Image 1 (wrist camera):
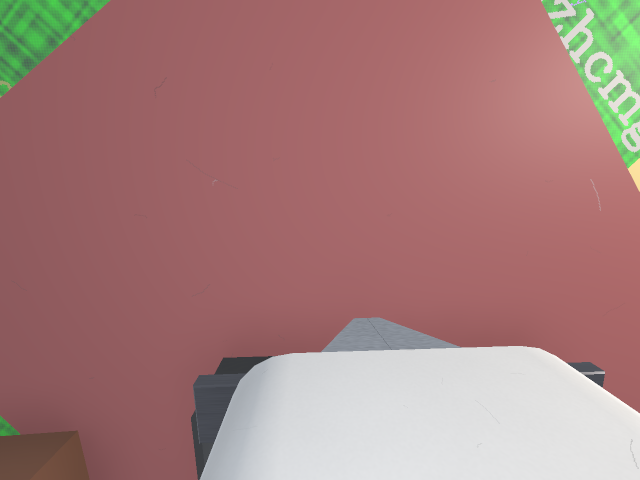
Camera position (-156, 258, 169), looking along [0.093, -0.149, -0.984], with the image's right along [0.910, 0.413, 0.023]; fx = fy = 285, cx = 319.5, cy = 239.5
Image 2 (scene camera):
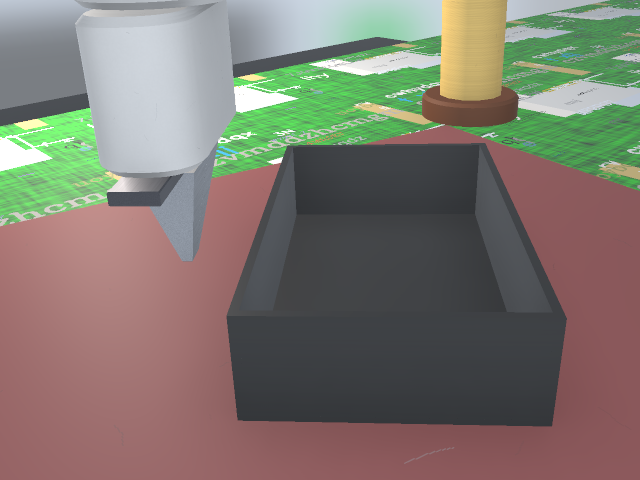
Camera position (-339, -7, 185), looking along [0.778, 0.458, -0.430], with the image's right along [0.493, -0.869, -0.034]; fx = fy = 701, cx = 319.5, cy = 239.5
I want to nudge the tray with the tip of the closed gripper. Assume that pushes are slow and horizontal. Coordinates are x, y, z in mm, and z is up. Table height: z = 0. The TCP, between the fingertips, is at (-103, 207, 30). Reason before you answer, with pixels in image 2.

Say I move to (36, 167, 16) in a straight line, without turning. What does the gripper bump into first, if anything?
Path of the gripper's tip: (190, 256) to (382, 198)
Height above the table: 30 mm to 16 mm
After 45 mm, a finger hits the tray at (270, 195).
Answer: The tray
